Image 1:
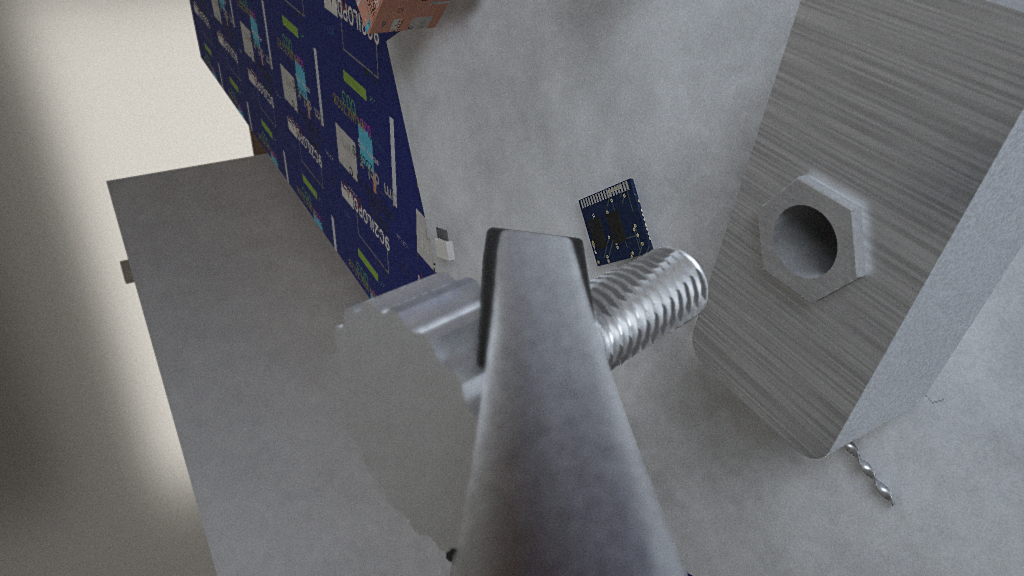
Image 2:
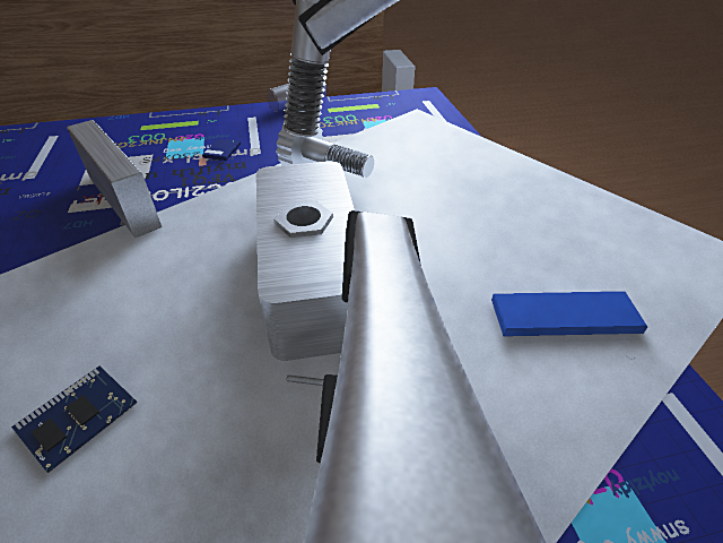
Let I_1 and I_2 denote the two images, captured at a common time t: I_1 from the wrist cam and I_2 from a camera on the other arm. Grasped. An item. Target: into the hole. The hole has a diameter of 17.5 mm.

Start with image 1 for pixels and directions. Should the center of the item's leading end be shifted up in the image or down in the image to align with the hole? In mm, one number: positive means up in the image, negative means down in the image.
-0.6
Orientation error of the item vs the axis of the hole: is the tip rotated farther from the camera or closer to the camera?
Farther
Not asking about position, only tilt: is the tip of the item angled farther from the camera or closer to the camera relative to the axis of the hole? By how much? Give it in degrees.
11° farther
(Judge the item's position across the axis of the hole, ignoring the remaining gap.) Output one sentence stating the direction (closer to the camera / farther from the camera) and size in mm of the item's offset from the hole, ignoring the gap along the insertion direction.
The item is 4.7 mm closer to the camera.
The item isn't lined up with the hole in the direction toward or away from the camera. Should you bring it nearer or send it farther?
Farther
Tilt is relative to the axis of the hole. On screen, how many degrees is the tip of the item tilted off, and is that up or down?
7°, up
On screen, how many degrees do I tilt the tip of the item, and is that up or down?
7°, down
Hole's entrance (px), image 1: (803, 241)
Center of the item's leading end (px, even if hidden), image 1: (675, 283)
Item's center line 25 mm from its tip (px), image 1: (593, 328)
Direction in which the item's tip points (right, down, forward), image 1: [0.72, -0.32, 0.62]
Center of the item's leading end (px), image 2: (300, 130)
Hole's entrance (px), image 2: (303, 215)
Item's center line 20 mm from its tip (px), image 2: (306, 84)
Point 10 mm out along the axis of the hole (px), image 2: (301, 199)
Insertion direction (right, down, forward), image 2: [0.00, 0.74, 0.68]
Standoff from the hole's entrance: 43.3 mm
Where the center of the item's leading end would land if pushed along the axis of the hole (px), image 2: (308, 210)
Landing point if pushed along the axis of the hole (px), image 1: (819, 234)
